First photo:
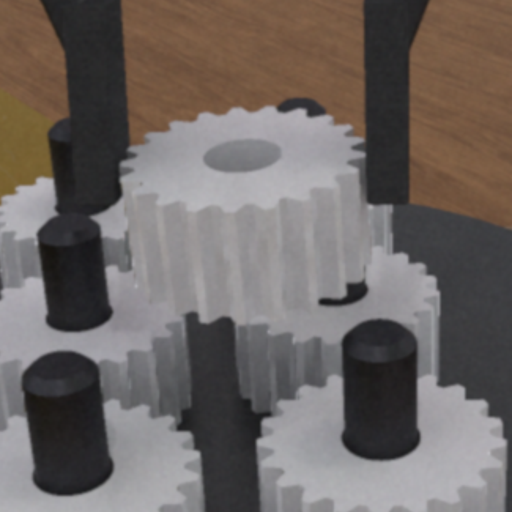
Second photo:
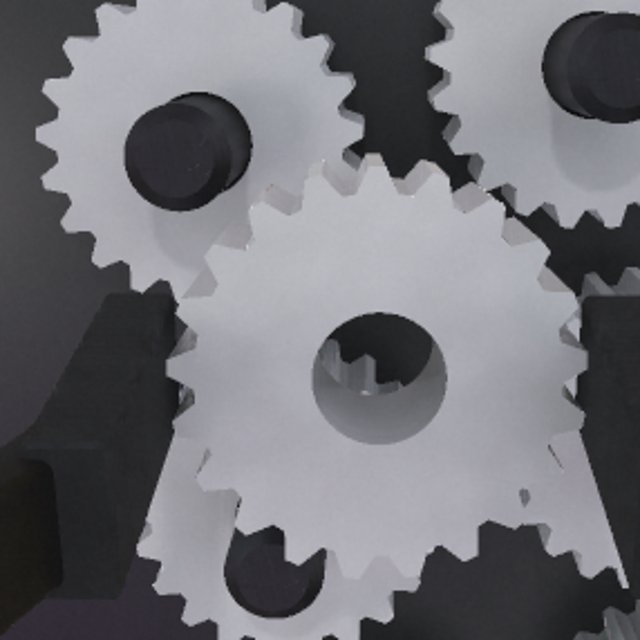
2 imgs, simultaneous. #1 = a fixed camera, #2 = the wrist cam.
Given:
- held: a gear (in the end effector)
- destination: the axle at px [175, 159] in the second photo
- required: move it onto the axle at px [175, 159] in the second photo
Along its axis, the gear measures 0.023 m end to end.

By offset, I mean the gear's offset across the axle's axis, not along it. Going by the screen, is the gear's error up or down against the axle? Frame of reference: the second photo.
The error is down on the screen.

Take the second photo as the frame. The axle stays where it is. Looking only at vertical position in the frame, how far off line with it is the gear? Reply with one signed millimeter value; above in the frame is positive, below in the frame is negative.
-22.2 mm

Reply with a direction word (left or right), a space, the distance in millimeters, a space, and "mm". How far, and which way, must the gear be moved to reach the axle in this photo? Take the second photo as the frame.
left 24.7 mm
